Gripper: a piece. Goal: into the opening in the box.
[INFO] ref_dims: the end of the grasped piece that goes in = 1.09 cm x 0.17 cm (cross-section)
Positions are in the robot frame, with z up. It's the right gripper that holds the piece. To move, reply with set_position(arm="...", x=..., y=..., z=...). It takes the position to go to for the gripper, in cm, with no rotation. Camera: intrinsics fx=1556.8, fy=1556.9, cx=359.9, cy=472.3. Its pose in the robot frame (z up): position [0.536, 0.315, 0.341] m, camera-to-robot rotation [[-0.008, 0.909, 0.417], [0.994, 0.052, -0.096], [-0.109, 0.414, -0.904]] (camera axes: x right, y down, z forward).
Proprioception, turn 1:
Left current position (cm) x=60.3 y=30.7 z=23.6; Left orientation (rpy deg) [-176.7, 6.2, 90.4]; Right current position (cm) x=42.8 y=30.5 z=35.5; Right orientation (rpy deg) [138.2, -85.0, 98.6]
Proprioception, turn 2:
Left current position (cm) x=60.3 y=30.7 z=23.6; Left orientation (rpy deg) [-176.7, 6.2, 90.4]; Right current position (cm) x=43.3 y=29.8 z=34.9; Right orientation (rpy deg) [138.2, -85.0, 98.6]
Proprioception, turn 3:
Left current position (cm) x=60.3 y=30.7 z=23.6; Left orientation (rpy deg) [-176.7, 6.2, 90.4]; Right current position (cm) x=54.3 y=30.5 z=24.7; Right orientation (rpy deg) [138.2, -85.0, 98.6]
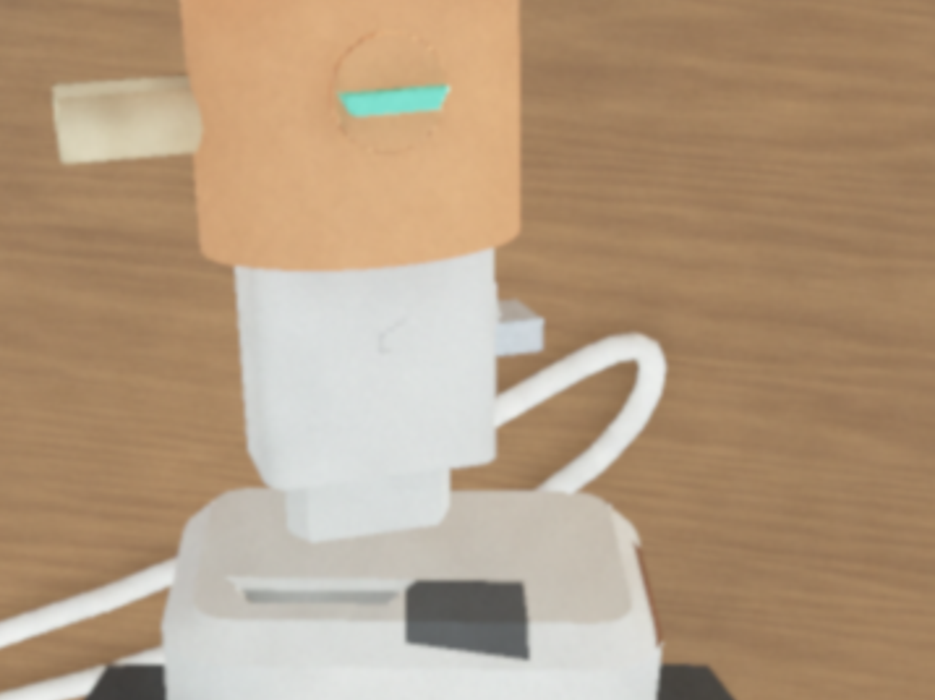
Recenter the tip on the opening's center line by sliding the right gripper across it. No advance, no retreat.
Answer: set_position(arm="right", x=54.3, y=30.1, z=24.4)
